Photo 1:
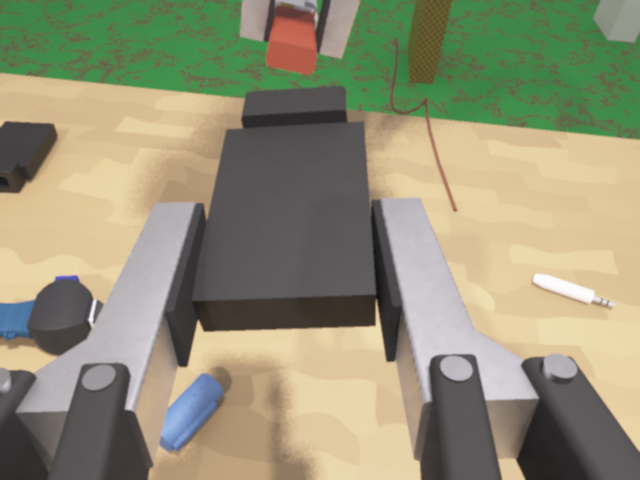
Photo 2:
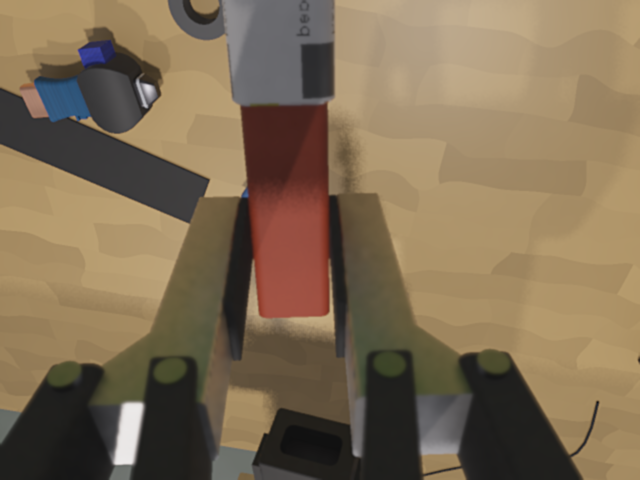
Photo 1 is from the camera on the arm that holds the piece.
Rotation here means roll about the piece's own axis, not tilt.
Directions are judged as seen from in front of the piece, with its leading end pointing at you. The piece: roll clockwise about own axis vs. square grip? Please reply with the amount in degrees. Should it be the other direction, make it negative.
4
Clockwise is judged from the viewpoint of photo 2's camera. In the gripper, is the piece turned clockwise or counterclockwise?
Clockwise
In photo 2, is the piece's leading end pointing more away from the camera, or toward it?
Toward
